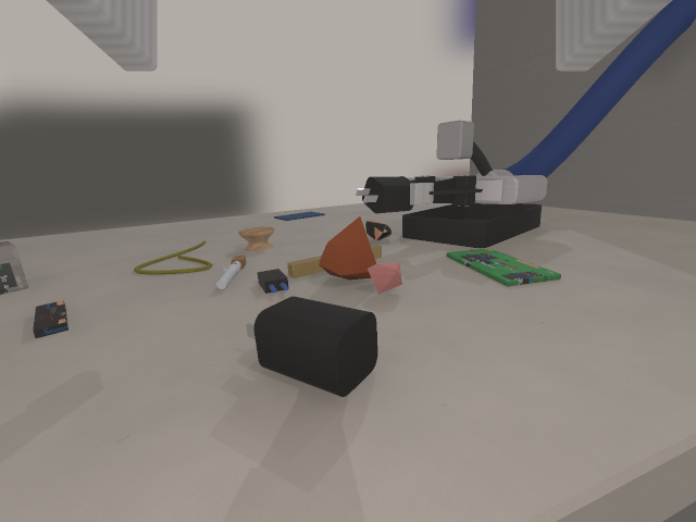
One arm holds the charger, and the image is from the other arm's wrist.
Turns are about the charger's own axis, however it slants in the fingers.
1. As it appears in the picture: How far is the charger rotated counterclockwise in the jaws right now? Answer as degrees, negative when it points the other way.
-27
